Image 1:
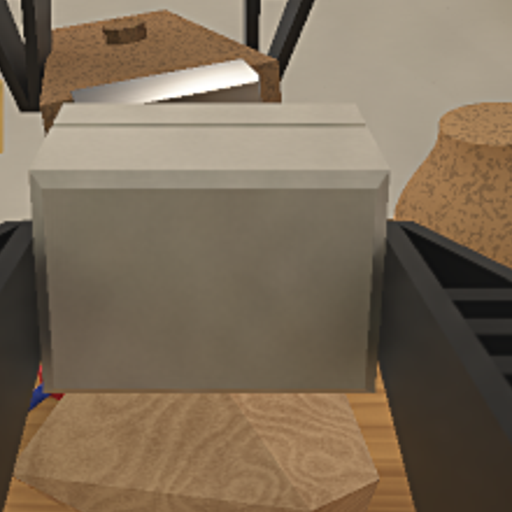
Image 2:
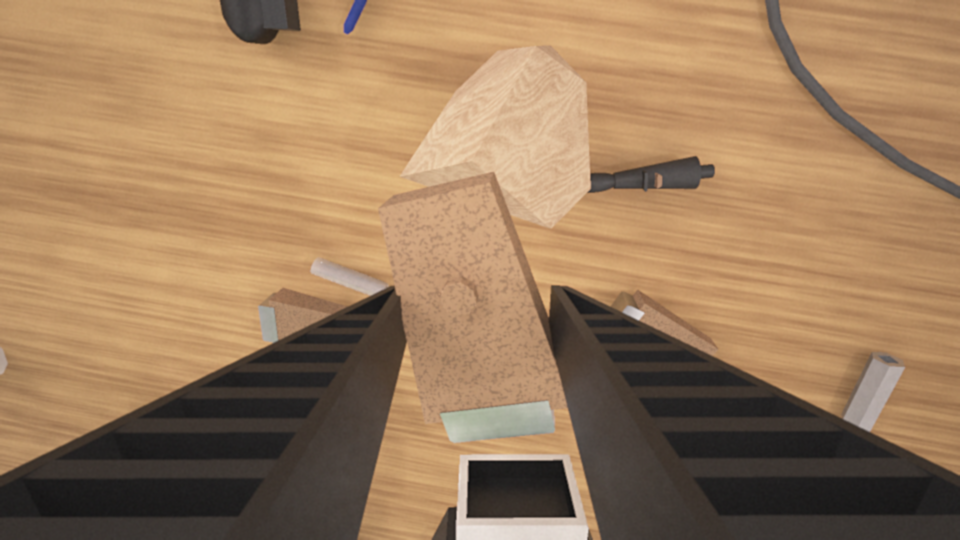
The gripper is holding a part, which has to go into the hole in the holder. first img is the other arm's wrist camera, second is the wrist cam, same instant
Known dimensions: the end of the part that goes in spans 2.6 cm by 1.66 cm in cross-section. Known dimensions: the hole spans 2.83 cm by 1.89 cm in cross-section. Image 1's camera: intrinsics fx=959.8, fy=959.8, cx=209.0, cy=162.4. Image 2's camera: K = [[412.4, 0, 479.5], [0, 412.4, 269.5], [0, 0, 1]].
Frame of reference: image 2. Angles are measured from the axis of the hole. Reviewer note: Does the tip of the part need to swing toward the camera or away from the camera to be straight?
The tip needs to swing 3.8° toward the camera.
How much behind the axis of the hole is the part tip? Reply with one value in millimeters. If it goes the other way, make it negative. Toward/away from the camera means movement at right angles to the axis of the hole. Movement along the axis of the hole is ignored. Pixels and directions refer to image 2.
+1
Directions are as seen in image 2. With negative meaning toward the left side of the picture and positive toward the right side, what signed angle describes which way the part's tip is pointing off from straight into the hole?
+14.0°
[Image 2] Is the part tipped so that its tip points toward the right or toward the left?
Its tip points toward the right.
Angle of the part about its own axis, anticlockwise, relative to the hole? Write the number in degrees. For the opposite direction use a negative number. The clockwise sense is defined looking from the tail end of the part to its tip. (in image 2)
-6.9
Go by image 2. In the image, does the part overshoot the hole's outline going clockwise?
Yes.
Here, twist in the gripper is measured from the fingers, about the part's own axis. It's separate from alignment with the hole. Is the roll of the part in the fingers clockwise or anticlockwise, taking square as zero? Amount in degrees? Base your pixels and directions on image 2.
6.6° clockwise
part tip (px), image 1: (179, 150)
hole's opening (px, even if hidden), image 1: (209, 199)
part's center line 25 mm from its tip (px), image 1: (146, 97)
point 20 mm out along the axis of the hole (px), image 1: (209, 146)
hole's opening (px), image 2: (518, 486)
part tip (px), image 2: (504, 414)
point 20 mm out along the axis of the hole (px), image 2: (520, 429)
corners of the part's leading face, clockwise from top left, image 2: (463, 398), (550, 387), (553, 432), (454, 442)
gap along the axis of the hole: 23 mm
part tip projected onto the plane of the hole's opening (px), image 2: (502, 481)
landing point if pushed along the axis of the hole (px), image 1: (173, 213)
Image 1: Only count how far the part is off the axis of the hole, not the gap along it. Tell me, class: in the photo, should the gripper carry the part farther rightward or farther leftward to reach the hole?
It should carry it farther rightward.
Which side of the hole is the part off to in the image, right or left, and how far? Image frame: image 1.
Left, 4 mm
